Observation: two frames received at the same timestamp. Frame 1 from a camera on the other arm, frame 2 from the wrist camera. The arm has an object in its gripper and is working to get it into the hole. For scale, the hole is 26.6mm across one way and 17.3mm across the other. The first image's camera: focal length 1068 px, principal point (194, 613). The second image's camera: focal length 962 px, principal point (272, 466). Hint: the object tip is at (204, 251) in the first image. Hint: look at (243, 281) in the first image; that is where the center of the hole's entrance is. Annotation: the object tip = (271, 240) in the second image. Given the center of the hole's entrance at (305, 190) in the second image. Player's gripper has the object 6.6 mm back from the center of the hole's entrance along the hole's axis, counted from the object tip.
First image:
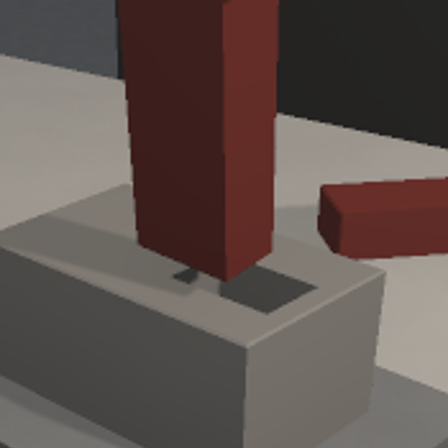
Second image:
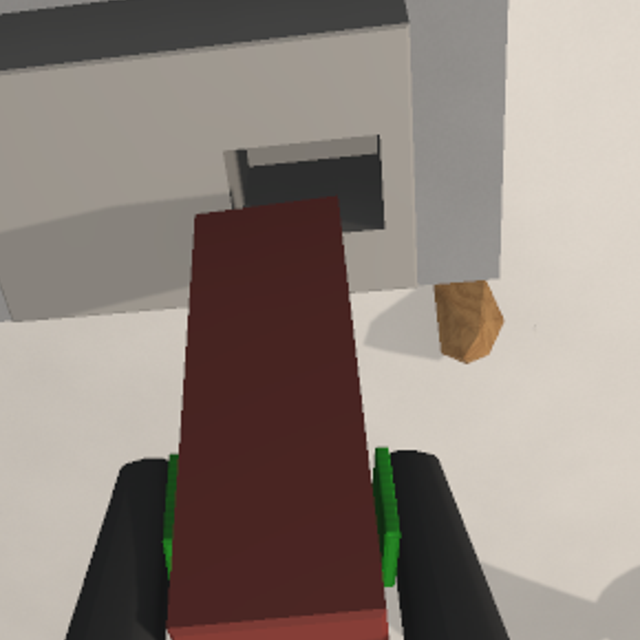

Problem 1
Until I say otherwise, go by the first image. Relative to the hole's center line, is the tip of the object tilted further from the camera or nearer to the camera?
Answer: further
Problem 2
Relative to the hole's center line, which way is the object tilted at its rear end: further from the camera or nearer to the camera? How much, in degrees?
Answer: nearer, 7°
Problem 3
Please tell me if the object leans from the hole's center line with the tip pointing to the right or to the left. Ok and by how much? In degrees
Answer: right, 2°
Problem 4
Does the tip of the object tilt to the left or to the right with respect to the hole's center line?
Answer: right
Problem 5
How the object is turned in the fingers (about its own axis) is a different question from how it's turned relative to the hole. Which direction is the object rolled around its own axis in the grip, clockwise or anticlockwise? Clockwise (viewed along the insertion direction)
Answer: anticlockwise
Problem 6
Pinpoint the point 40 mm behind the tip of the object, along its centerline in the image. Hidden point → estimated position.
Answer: (198, 45)
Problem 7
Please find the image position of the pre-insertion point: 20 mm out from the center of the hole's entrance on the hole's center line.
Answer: (246, 185)
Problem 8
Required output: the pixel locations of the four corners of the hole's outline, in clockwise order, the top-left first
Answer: (169, 276), (222, 252), (318, 287), (267, 314)
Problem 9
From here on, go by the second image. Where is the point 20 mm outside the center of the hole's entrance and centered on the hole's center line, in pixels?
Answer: (303, 246)
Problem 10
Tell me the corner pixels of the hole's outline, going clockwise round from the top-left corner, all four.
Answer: (222, 151), (379, 134), (385, 229), (237, 242)
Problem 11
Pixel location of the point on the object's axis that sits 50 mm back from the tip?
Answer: (278, 446)
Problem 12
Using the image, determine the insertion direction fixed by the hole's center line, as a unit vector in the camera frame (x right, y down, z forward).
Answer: [0.04, -0.66, 0.75]
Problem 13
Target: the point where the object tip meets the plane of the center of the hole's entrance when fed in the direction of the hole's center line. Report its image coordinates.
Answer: (273, 222)
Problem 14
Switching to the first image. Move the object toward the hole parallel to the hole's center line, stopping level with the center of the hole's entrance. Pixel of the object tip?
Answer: (204, 281)
